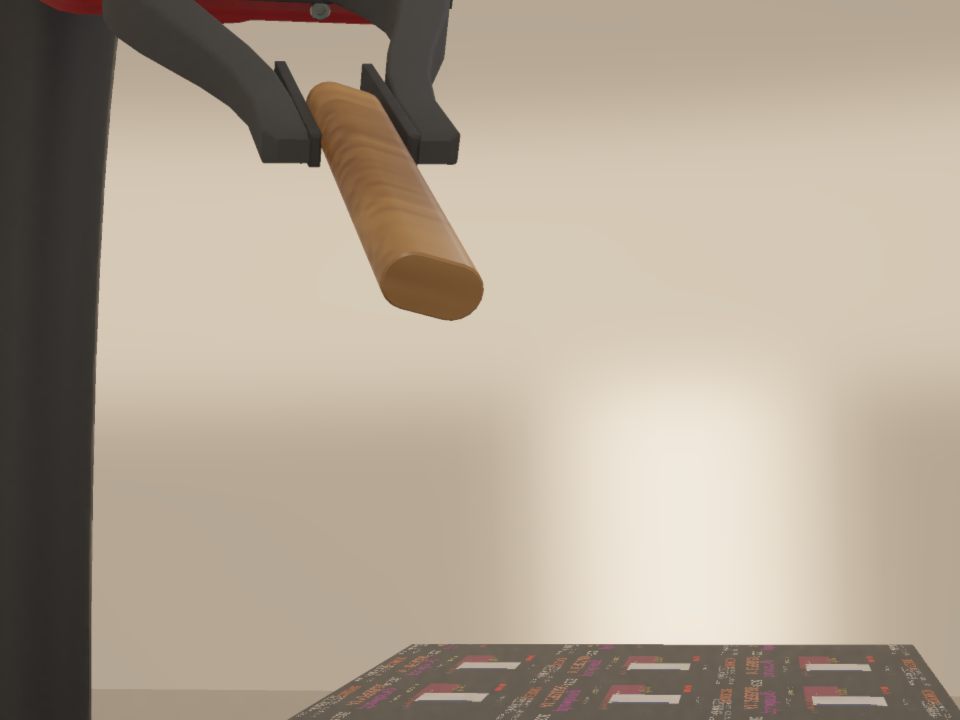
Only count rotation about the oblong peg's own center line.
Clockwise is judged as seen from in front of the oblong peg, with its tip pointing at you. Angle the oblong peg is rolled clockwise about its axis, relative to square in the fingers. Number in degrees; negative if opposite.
16

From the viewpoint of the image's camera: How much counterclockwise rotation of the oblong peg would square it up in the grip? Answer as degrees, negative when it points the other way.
16
